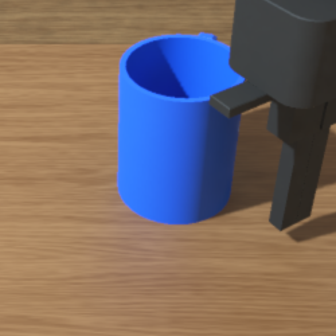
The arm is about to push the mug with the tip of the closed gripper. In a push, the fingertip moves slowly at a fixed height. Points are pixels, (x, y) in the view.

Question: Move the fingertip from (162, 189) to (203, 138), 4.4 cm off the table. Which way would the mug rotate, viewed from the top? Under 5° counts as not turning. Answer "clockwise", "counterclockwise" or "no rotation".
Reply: counterclockwise
